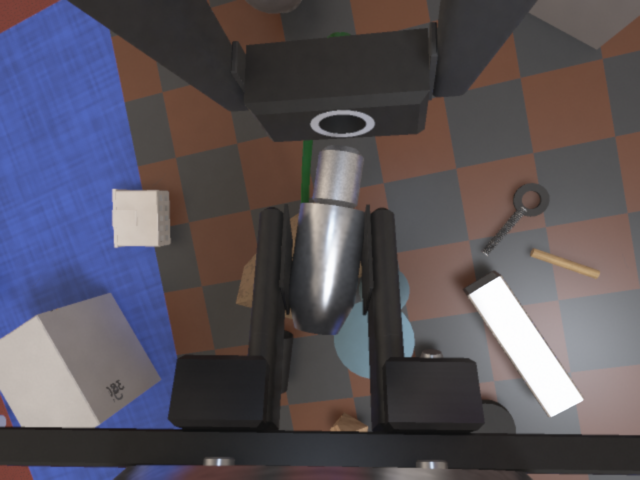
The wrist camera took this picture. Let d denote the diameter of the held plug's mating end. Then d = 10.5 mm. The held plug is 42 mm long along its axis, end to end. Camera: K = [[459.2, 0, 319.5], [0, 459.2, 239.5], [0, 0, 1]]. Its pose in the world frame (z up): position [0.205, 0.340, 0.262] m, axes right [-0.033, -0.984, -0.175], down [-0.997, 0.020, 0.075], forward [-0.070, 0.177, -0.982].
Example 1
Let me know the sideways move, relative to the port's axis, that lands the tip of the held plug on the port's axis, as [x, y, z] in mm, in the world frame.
[0.1, 0.0, 0.2]
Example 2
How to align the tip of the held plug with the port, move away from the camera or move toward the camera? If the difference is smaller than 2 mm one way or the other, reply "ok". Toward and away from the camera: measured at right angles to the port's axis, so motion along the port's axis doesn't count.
ok
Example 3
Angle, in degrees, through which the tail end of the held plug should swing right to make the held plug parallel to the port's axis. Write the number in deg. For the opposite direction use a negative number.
8.0
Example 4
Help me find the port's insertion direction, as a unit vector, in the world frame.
[0.97, 0.00, -0.24]
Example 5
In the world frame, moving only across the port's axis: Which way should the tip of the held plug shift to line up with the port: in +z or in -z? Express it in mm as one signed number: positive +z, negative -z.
0.2
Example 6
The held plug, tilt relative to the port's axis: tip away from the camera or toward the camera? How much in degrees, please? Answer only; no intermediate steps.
Toward, 7.7°
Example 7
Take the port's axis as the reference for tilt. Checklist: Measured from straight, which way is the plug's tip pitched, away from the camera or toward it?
The tip is pitched 7.7° toward the camera.
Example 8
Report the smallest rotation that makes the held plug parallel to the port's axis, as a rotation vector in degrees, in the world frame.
[2, 7, 9]
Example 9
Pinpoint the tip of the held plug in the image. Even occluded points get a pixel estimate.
(342, 149)
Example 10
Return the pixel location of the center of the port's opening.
(342, 124)
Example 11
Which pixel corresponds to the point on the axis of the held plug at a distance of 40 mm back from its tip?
(317, 320)
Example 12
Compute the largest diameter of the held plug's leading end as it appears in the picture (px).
32 px
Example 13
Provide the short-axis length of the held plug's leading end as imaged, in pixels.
7 px
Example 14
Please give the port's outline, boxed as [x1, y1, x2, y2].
[318, 114, 366, 133]
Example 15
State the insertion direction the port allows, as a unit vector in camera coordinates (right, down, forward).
[0.01, -0.99, 0.16]
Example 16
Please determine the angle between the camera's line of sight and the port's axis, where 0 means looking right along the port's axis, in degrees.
66.5°
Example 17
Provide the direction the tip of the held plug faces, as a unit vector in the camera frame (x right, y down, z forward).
[0.14, -0.99, 0.02]
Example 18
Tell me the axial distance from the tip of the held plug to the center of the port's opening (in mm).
6.0 mm
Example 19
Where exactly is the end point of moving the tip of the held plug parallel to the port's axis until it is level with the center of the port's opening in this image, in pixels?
(342, 124)
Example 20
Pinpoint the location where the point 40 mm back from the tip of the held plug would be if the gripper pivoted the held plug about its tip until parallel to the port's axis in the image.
(342, 324)
